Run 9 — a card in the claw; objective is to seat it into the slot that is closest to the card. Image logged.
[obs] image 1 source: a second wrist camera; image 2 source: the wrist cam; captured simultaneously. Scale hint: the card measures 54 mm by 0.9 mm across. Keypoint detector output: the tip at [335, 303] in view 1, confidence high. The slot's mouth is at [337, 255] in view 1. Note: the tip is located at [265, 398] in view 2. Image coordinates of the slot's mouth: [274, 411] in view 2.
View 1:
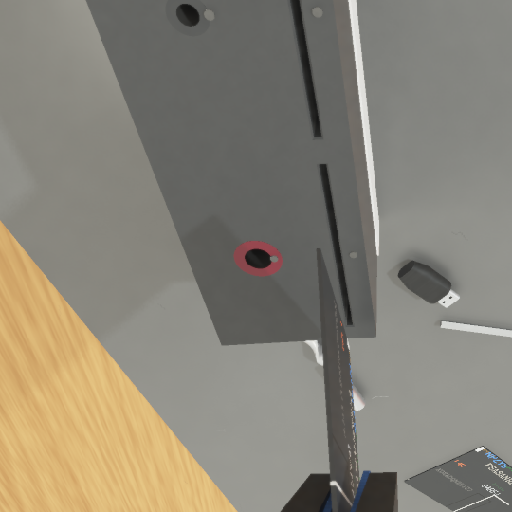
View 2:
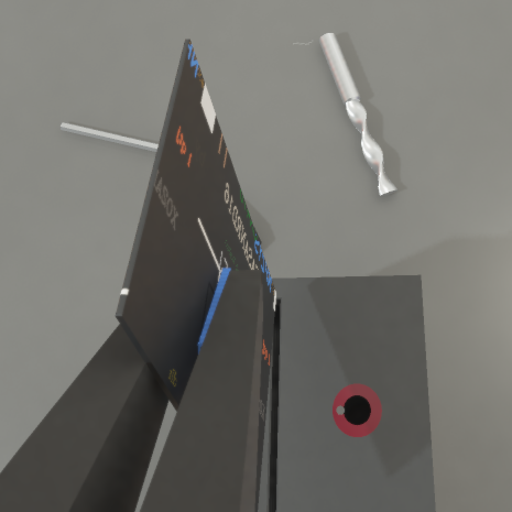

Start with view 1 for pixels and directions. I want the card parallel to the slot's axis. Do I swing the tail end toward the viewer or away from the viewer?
toward
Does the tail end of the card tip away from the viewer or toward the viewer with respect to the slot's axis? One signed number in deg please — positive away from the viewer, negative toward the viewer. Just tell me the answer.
18
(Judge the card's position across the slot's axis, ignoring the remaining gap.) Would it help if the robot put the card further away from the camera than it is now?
No
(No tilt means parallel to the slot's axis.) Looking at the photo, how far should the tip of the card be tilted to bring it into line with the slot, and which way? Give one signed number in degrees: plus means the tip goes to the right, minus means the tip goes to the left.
7°
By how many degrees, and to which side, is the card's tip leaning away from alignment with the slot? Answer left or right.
7 degrees, left
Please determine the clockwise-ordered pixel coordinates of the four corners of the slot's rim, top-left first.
[318, 167], [326, 167], [352, 324], [346, 324]
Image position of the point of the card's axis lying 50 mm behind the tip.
[350, 510]
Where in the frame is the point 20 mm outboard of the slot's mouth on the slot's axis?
[333, 309]
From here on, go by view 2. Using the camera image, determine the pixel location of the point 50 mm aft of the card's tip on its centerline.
[214, 281]
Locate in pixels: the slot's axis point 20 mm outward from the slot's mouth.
[262, 405]
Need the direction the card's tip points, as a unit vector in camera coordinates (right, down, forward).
[0.13, 0.72, 0.69]
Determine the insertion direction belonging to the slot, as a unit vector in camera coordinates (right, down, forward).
[0.06, 0.45, 0.89]
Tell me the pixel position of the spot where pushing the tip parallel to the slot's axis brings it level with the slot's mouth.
[274, 403]
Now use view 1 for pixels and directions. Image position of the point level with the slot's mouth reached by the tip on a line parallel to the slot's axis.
[338, 260]
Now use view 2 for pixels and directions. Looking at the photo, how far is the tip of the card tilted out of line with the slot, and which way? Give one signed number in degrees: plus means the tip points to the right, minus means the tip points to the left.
4°
